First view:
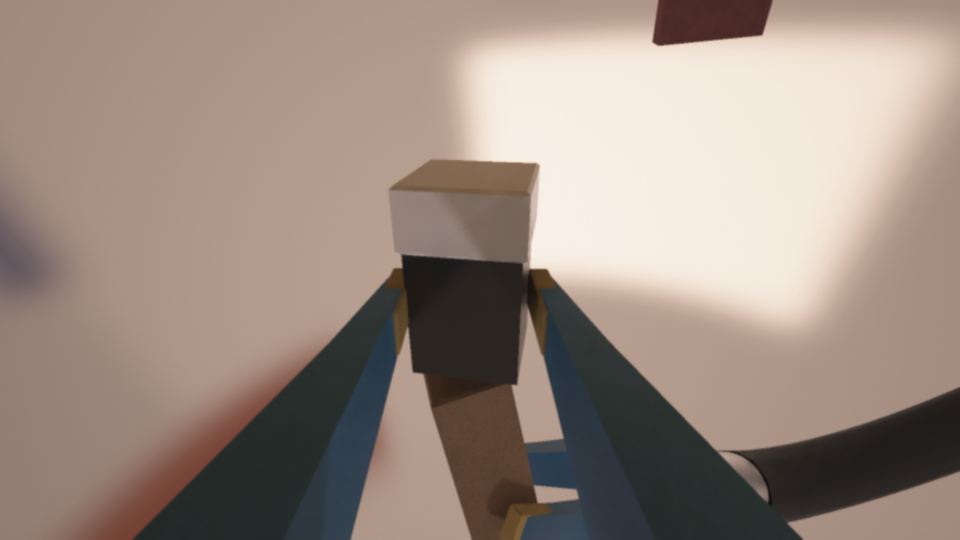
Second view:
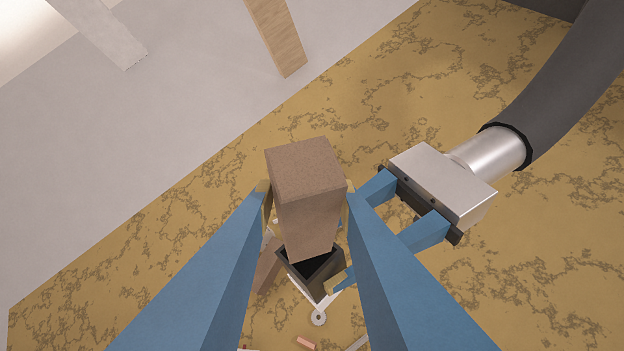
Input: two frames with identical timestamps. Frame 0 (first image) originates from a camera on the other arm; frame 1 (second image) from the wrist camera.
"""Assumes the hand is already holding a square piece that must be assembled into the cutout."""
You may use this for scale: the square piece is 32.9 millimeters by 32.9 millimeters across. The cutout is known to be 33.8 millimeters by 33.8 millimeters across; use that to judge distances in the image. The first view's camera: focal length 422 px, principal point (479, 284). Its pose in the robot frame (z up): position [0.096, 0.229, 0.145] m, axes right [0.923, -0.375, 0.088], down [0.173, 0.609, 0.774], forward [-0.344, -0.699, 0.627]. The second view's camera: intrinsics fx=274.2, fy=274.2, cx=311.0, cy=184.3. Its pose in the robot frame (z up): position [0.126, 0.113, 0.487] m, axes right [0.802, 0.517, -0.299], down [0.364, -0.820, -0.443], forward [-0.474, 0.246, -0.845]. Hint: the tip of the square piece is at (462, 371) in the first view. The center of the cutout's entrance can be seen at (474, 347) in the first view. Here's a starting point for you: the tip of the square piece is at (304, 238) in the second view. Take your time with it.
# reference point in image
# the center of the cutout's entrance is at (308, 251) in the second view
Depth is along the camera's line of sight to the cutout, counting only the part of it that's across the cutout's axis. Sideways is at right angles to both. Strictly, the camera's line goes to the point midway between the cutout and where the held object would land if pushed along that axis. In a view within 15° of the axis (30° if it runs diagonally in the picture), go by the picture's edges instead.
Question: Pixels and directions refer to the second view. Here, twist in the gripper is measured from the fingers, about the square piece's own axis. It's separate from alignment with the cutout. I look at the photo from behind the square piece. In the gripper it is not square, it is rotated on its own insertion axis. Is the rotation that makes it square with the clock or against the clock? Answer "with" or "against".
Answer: with
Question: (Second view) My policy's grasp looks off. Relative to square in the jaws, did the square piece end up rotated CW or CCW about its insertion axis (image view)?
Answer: CCW
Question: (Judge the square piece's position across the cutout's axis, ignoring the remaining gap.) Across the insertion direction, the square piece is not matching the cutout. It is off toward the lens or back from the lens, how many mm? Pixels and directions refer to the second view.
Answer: Back from the lens, 5.4 mm.
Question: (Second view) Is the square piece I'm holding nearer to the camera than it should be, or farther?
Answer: It's farther than it should be.
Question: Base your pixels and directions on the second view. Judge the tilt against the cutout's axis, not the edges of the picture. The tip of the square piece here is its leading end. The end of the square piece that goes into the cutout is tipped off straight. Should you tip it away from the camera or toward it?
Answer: toward
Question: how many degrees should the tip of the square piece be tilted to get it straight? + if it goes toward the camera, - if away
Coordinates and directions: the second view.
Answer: +11°
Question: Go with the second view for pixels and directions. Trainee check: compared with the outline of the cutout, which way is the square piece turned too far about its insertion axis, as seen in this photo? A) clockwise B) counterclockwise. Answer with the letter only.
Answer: A
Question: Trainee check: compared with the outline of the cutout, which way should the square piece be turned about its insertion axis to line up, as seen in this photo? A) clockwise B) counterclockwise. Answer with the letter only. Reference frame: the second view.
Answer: B
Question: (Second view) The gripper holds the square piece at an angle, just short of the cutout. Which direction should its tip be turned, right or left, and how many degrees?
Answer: Right, 8 degrees
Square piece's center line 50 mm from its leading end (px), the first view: (486, 461)
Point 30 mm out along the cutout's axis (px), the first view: (475, 402)
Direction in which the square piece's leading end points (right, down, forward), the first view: [-0.21, -0.91, -0.35]
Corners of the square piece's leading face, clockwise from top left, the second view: (280, 227), (316, 216), (329, 250), (291, 262)
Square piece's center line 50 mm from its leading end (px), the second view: (304, 210)
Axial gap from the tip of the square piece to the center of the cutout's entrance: 11.0 mm
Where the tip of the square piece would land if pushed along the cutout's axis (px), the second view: (307, 244)
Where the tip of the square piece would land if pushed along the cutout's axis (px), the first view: (462, 350)
